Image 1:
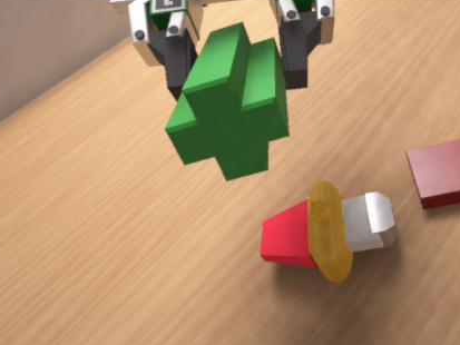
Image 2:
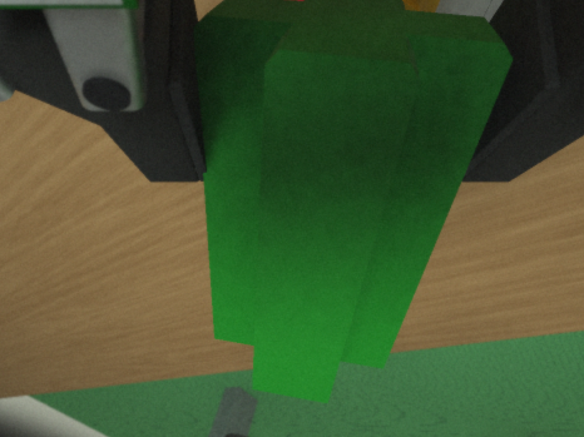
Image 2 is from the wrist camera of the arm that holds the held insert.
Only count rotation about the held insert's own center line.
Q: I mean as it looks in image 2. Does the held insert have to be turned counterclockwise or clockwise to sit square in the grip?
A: Counterclockwise

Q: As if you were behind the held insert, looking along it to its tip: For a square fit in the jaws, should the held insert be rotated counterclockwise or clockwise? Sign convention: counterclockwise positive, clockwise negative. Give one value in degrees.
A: 11

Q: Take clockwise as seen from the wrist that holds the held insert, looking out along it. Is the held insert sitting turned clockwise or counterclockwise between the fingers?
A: Clockwise

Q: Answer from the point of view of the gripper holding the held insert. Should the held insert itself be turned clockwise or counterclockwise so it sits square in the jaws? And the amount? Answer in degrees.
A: Counterclockwise, 11°
